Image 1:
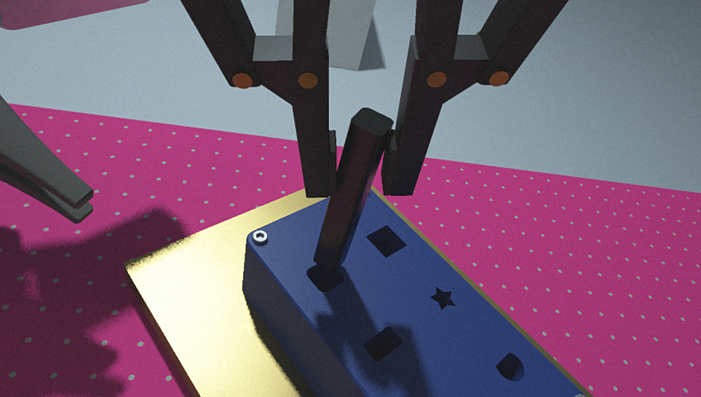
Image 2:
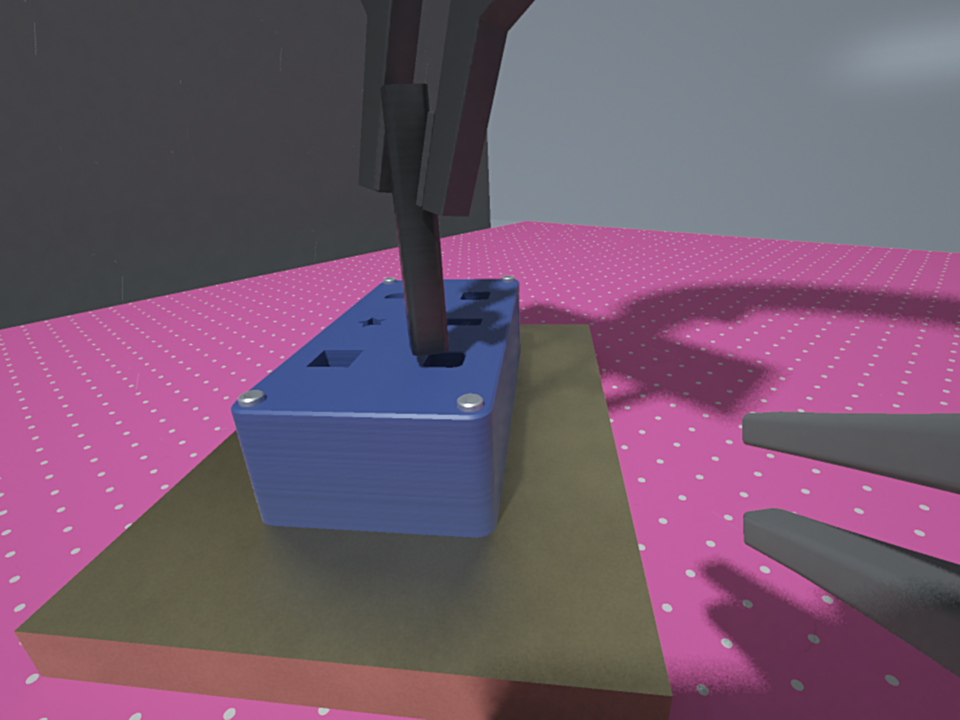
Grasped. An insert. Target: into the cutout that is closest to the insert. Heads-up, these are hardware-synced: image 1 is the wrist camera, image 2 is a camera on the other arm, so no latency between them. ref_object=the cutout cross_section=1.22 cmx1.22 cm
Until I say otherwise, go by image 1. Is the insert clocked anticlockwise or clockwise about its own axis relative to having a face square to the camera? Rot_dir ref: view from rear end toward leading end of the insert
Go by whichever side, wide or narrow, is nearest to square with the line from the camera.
clockwise
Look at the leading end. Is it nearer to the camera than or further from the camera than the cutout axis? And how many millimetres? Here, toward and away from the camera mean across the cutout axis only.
5 mm further
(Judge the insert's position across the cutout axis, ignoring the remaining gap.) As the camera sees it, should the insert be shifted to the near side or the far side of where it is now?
the near side
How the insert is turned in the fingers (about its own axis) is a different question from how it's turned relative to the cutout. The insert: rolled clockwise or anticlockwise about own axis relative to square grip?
clockwise
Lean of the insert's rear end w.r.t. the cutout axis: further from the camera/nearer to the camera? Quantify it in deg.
0°
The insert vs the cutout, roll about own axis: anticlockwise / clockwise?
anticlockwise
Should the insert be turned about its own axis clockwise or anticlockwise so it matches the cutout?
clockwise
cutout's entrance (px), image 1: (325, 275)
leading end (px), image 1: (329, 258)
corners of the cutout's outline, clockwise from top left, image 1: (304, 271), (327, 258), (346, 279), (322, 294)
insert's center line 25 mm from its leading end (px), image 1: (342, 217)
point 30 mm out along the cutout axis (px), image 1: (340, 227)
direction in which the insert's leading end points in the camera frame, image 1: [-0.21, 0.69, 0.69]
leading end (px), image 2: (429, 347)
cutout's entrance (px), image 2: (444, 358)
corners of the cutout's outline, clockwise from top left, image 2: (429, 351), (467, 351), (461, 367), (420, 366)
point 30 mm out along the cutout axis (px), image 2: (436, 261)
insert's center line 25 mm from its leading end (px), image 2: (421, 264)
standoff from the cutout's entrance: 5 mm
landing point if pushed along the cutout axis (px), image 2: (430, 363)
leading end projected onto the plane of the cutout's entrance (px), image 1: (327, 265)
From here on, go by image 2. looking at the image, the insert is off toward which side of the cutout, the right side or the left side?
the left side
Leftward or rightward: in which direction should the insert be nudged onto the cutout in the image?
Rightward
